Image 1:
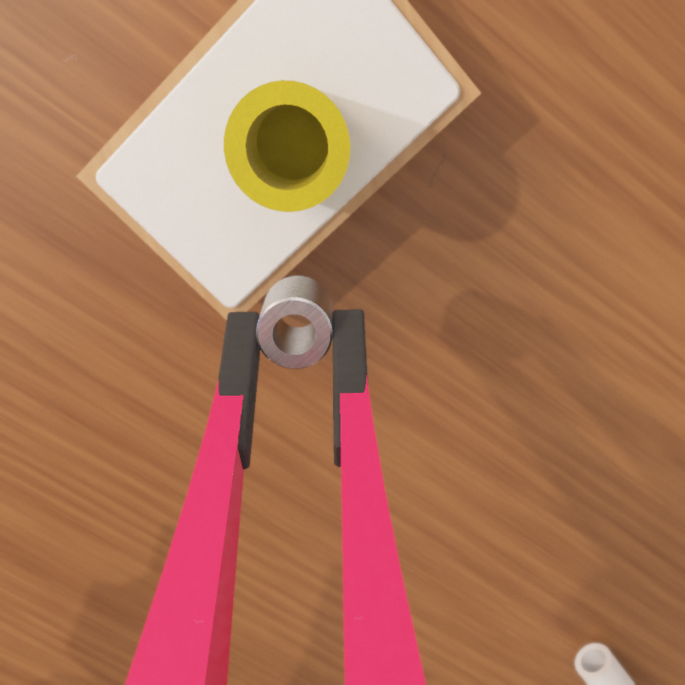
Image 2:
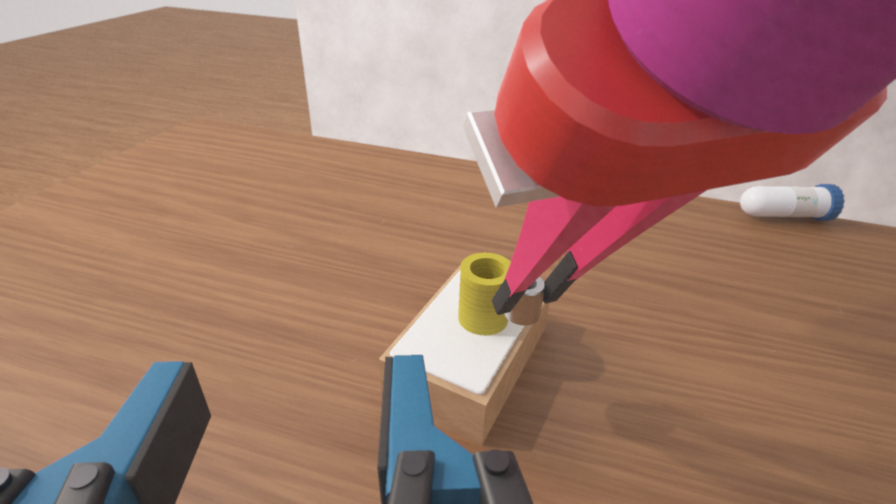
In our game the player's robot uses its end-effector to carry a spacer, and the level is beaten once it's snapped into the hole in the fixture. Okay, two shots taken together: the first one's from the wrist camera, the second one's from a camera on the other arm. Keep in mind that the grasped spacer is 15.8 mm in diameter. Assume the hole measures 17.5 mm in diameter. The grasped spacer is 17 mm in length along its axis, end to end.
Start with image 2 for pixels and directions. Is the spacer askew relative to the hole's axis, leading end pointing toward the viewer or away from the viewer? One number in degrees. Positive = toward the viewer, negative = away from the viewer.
-0.4
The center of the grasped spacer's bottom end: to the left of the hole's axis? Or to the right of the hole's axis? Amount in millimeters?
18.3 mm right
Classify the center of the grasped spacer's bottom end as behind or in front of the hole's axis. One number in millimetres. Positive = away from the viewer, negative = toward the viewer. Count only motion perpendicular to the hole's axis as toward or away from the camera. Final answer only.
-30.4
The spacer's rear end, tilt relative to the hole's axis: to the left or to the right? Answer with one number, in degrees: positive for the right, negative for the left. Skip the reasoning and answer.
+0.4
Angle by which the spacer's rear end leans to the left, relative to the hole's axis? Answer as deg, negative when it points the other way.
-0.4
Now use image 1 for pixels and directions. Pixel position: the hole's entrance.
(287, 148)
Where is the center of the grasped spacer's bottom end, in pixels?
(298, 309)
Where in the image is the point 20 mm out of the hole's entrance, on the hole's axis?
(279, 155)
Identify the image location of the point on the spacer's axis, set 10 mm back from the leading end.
(296, 323)
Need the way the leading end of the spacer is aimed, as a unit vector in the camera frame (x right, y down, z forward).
[-0.01, -0.35, 0.94]
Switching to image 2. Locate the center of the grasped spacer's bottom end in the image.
(522, 313)
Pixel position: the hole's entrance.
(487, 268)
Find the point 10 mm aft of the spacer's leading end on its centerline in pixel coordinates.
(524, 295)
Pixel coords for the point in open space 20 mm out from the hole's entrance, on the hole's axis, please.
(490, 234)
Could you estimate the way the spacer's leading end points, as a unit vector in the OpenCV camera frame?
[-0.03, 0.82, 0.58]
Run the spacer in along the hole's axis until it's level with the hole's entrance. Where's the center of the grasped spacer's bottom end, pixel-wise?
(521, 313)
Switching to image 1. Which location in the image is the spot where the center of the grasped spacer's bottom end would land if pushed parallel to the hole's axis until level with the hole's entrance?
(298, 308)
